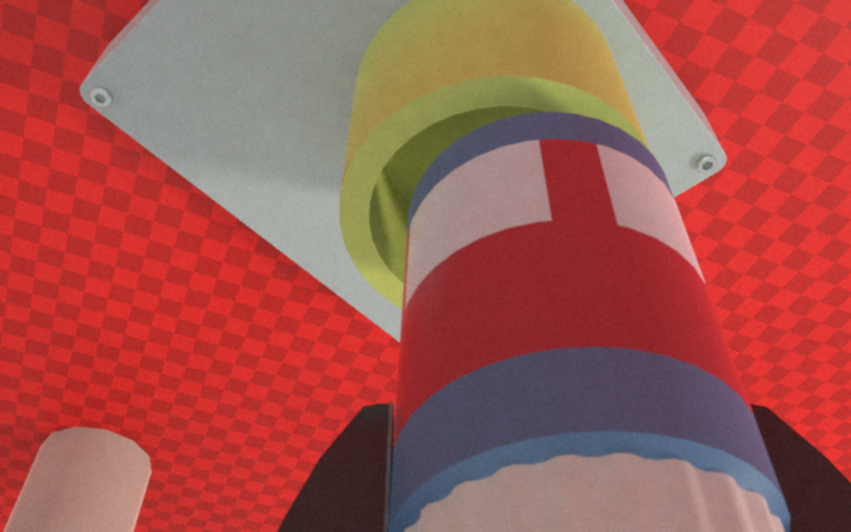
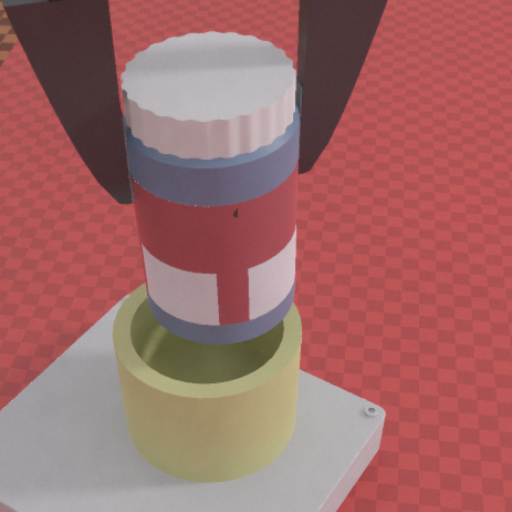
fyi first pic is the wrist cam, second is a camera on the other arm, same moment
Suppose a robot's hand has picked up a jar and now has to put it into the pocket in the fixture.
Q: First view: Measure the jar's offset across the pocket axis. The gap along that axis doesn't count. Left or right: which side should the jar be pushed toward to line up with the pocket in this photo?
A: left
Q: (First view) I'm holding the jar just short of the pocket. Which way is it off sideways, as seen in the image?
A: Right.
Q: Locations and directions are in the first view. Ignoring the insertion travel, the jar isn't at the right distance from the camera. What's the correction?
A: Move it farther from the camera.
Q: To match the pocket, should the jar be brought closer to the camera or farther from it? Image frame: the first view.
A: Farther
